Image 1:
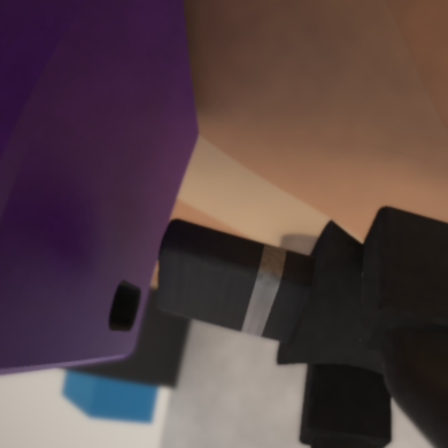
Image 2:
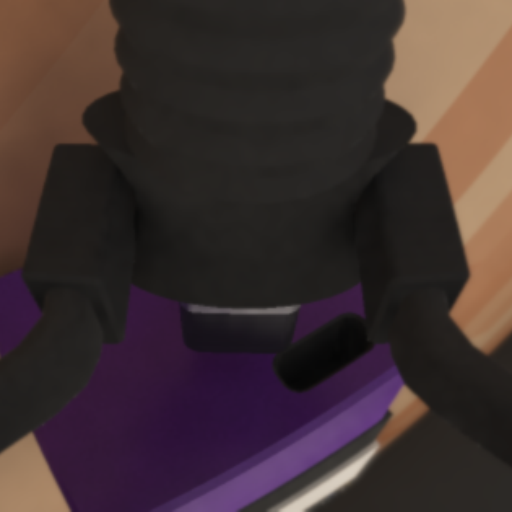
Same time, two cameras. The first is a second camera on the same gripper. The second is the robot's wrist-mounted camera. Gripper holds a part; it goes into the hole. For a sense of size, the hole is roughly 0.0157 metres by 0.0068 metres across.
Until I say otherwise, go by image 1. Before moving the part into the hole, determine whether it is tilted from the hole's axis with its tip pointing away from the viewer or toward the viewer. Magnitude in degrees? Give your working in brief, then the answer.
Tip at [164, 265]
20 mm back along its center line: [303, 303]
If it were straight, that would be at [304, 303]
The difference has a component of 0.7 px away from the viewer
At about 0.94 px/mm, that's 0.7 / 0.94 = 0.7 mm
Its rear end leans asin(0.7 / 20) = 2° that way, so its tip points toward the viewer
=> 2 degrees toward
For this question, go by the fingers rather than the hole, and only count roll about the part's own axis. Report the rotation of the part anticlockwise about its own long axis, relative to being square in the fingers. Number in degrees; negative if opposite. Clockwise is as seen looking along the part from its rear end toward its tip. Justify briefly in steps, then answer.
Across its tip, its midline runs from [157, 282] to [170, 249]
Square in the fingers, that would run from [157, 282] to [170, 249]
So it's rolled about 0°
=> 0
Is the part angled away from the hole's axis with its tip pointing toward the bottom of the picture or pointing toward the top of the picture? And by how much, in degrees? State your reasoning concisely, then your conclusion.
Tip at [164, 265]
20 mm back along its center line: [303, 303]
If it were straight, that would be at [304, 303]
The difference has a component of 0.1 px toward the bottom of the picture
At about 7.16 px/mm, that's 0.1 / 7.16 = 0.0 mm
Its rear end leans asin(0.0 / 20) = 0° that way
=> 0 degrees
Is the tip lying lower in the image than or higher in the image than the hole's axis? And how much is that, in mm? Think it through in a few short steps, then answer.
Tip at [164, 265], hole at [126, 307]
Gap along the axis ≈ 6.6 mm
Pushed straight in, it lands at [120, 251]
Its miss has a component of 51.0 px toward the top of the picture
Scale that way ≈ 6.68 px/mm
Offset = 51.0 / 6.68 = 7.6 mm
=> 7.6 mm higher
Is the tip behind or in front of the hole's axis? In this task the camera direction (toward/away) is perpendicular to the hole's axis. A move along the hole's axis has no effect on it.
In front
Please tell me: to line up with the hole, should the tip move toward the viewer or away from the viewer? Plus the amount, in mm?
10.8 mm away
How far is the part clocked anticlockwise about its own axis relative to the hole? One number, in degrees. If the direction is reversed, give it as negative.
-32
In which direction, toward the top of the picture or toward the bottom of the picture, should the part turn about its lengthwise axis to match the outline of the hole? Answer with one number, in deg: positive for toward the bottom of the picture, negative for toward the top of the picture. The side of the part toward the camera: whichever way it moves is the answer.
+32
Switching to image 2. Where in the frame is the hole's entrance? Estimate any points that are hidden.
[325, 351]
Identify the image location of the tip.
[237, 334]
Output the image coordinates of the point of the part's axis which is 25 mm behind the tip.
[243, 236]
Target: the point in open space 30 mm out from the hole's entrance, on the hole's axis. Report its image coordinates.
[354, 247]
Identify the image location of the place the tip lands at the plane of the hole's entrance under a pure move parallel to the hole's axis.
[237, 351]
